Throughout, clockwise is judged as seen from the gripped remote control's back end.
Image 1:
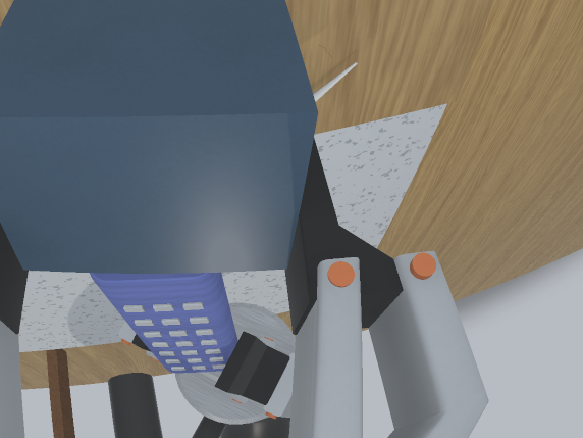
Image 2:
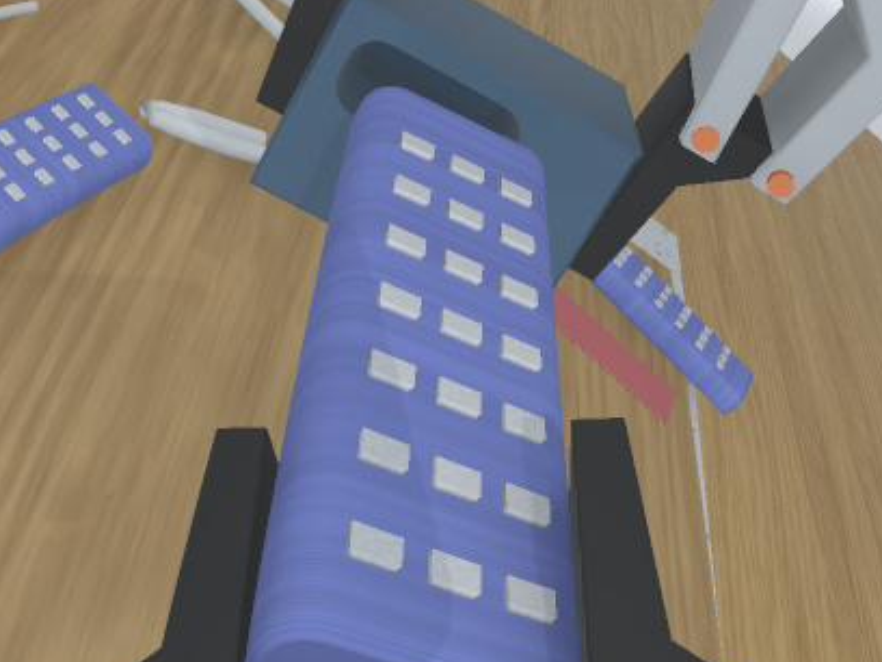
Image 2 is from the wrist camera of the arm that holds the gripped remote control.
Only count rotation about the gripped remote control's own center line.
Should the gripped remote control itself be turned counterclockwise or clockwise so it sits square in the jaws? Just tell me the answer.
counterclockwise
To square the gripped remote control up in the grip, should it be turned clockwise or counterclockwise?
counterclockwise
